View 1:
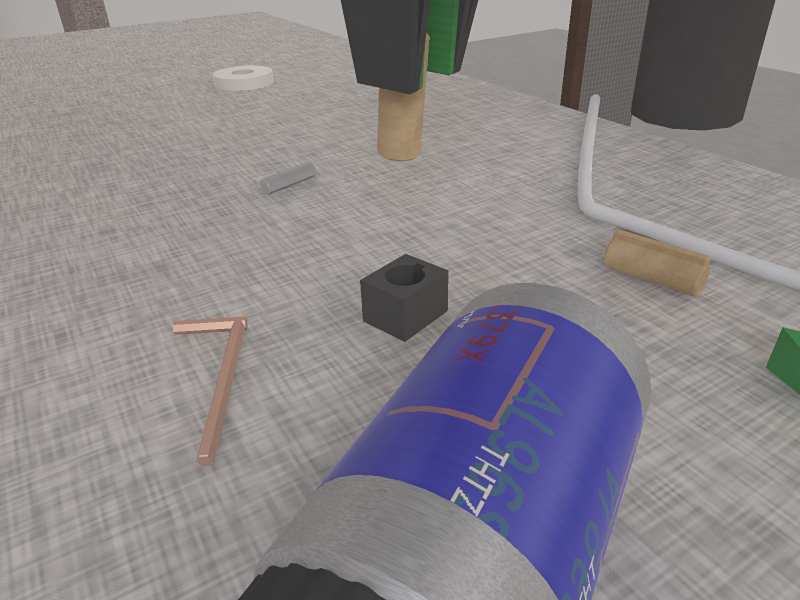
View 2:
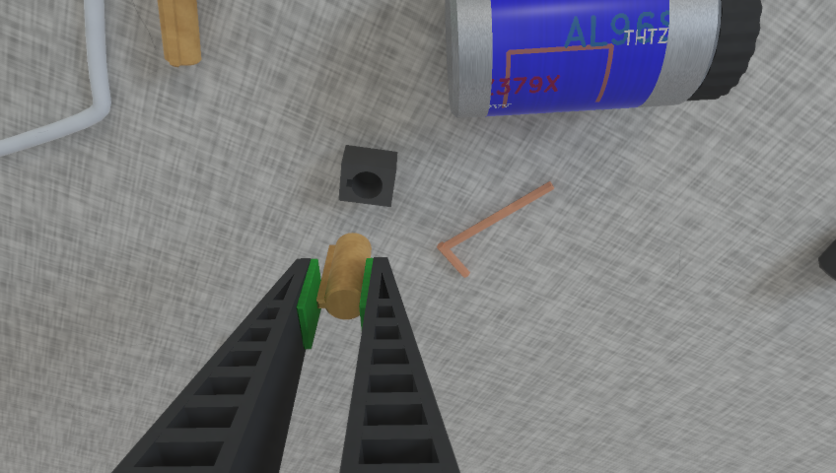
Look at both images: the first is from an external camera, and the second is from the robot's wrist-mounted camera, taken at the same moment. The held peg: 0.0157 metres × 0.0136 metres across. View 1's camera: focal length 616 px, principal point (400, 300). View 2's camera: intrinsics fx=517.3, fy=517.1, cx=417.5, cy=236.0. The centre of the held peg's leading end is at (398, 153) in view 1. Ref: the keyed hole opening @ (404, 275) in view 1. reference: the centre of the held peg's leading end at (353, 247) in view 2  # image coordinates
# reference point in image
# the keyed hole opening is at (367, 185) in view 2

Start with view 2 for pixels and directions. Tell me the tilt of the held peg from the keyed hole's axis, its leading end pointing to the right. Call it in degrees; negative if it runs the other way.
0
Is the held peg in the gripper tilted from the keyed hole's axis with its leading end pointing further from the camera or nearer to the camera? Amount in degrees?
Further, 6°
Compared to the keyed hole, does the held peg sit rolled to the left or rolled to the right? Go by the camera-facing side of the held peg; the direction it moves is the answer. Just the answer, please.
Left
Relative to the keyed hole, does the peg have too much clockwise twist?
No.
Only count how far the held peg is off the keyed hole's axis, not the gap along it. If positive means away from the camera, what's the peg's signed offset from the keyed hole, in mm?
+2.7 mm
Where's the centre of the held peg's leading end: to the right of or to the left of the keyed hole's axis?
Left
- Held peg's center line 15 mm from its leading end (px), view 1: (401, 105)
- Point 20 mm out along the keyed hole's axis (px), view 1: (403, 222)
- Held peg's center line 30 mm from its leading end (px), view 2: (346, 294)
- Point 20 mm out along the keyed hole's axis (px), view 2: (363, 210)
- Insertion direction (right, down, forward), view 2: [-0.01, -0.59, 0.81]
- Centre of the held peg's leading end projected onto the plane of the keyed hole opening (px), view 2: (362, 189)
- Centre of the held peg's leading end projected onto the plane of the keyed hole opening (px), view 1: (402, 270)
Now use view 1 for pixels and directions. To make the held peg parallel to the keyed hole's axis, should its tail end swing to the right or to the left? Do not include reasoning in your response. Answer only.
Left
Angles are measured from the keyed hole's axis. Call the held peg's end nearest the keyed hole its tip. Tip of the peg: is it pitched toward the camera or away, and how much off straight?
Away, 4°
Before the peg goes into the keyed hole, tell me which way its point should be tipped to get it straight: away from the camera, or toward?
Toward
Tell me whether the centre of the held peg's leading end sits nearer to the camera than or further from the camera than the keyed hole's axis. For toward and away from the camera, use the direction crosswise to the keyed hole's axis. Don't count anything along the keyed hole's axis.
Further
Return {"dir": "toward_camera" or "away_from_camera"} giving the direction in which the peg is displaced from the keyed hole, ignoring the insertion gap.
{"dir": "away_from_camera"}
